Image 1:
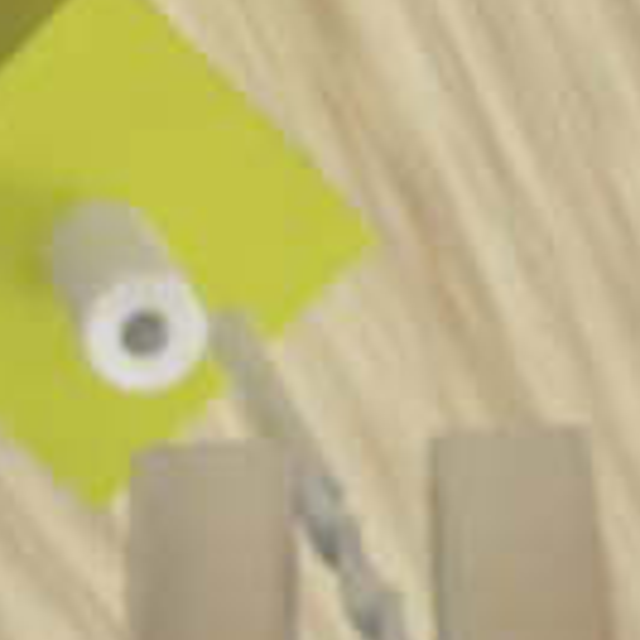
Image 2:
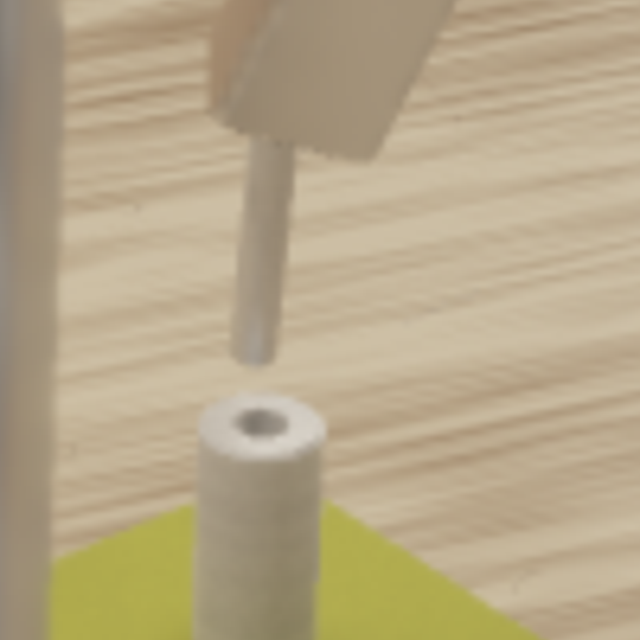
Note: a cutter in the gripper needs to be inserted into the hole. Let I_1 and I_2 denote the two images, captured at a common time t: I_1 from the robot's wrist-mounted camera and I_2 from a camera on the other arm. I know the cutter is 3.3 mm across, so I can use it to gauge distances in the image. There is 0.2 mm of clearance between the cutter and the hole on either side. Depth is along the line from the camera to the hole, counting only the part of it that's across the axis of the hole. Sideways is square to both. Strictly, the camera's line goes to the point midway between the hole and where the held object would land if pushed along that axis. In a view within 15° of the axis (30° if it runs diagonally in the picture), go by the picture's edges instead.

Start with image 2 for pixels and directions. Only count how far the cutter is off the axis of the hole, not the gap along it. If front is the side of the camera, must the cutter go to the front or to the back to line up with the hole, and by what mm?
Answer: To the front, 5.4 mm.
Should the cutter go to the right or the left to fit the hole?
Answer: It should go to the right.
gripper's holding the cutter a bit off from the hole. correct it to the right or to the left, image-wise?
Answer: to the right
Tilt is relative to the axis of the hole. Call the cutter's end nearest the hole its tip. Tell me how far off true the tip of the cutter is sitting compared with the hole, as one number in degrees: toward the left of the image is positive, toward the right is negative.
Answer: 3°
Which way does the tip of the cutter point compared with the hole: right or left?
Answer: Left
